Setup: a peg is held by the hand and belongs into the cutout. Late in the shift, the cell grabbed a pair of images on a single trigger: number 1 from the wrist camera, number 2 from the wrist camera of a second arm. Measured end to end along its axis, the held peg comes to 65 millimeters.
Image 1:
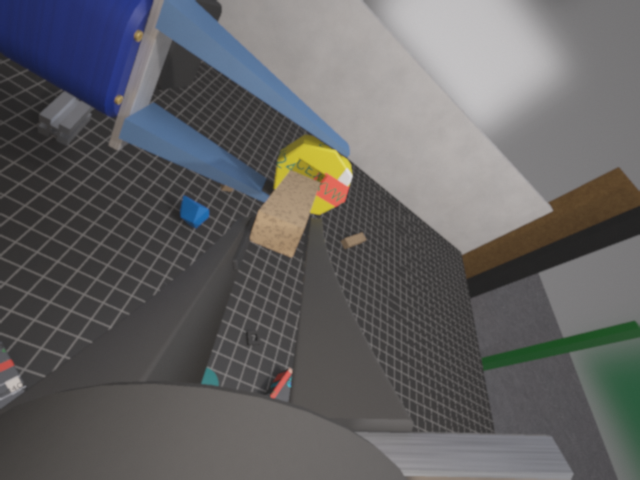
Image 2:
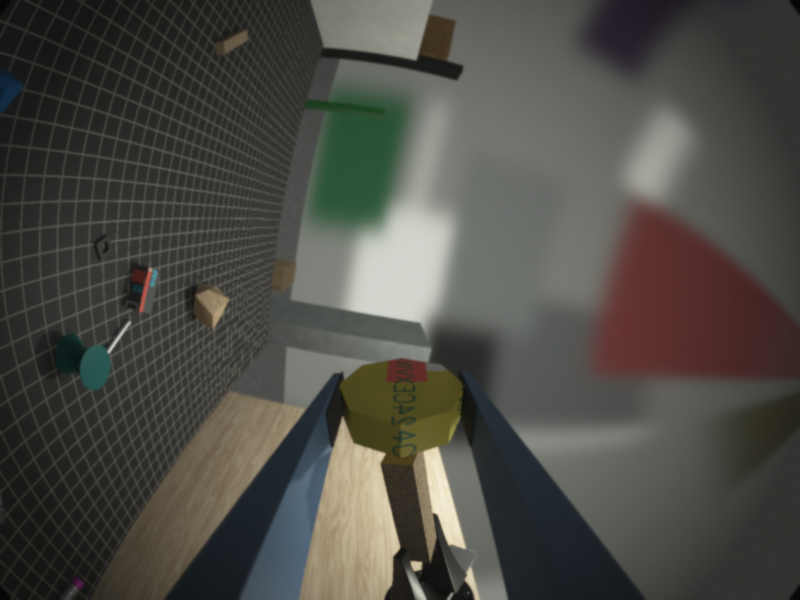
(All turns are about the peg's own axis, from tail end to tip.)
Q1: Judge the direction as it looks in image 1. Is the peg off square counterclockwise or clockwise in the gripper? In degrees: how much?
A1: Clockwise, 21 degrees

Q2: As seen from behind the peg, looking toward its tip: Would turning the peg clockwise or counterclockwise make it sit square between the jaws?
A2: Counterclockwise

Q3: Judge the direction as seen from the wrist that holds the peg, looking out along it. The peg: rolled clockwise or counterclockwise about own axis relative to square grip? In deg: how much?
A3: Clockwise, 21 degrees
